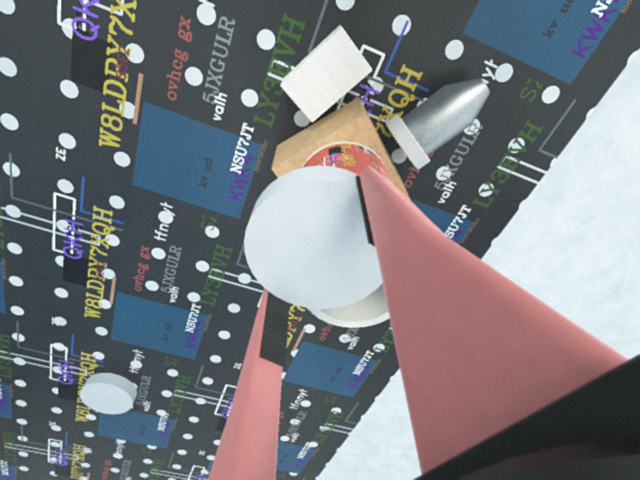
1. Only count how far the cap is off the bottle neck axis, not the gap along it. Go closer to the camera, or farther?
Farther.
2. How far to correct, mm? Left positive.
-12.5 mm
